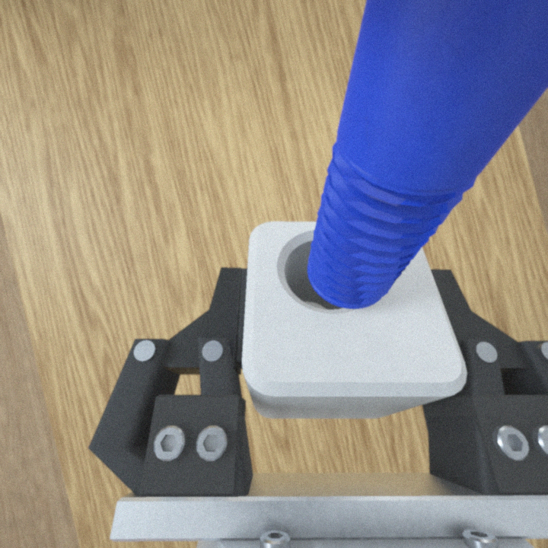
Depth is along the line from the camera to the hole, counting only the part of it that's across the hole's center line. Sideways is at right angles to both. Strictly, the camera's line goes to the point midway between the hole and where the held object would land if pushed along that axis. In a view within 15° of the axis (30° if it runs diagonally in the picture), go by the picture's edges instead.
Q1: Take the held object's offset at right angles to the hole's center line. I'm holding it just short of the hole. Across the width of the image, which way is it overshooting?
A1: To the right.

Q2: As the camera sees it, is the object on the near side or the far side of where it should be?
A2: the near side

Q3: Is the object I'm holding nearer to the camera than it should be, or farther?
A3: It's nearer than it should be.
